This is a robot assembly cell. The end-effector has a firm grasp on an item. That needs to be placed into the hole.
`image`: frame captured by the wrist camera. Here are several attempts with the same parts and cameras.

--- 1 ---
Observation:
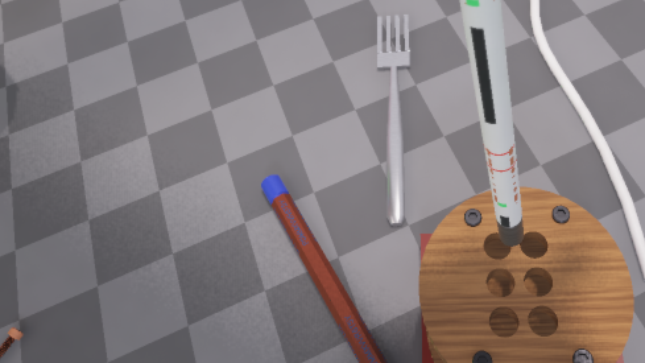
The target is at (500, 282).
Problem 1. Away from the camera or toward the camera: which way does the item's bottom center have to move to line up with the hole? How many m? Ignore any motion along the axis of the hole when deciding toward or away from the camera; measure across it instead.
away, 0.002 m
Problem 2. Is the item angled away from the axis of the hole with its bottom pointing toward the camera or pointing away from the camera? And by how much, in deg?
0°

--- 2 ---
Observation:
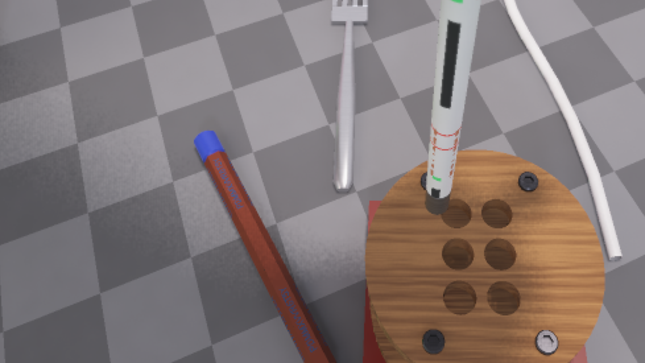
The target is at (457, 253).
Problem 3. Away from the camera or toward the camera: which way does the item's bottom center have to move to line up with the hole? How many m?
toward, 0.010 m
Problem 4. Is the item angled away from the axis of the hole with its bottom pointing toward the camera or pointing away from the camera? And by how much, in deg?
away, 2°

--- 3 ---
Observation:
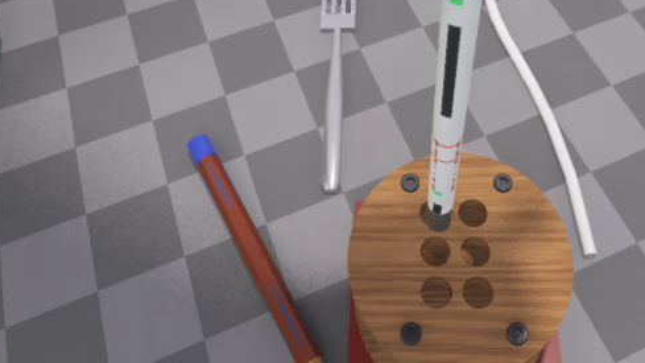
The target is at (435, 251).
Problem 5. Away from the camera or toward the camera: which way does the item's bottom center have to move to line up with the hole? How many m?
0.000 m
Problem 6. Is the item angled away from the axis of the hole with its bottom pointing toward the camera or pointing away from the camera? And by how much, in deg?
0°
